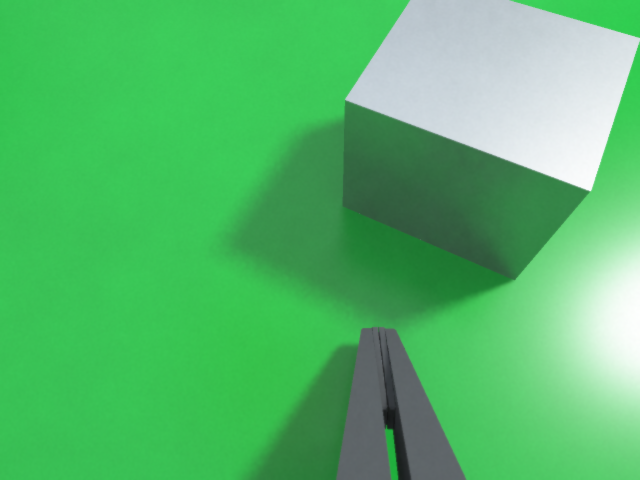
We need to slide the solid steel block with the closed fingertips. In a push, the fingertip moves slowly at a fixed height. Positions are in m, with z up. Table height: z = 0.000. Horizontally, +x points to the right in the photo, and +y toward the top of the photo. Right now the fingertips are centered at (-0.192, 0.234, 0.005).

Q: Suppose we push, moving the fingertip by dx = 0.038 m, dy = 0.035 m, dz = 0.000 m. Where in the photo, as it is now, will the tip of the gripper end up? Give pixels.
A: (509, 209)

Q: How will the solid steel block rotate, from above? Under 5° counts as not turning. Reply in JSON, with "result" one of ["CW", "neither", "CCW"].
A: {"result": "CCW"}
